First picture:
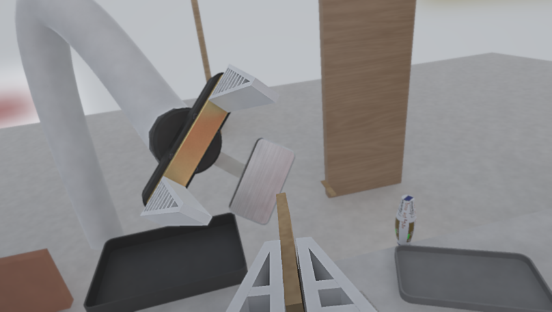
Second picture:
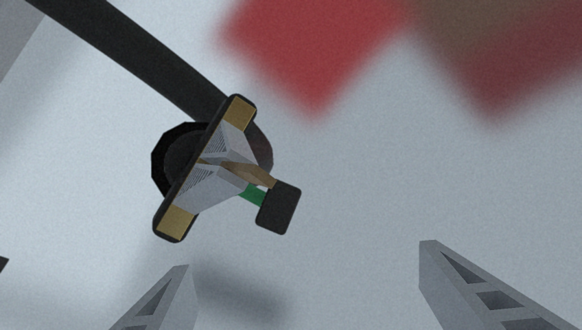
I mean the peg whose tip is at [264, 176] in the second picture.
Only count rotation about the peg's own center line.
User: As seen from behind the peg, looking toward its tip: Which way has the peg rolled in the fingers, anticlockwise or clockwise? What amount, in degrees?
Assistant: Anticlockwise, 5°

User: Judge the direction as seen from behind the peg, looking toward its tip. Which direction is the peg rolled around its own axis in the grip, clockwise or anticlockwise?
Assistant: Anticlockwise

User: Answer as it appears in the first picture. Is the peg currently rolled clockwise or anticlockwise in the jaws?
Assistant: Anticlockwise
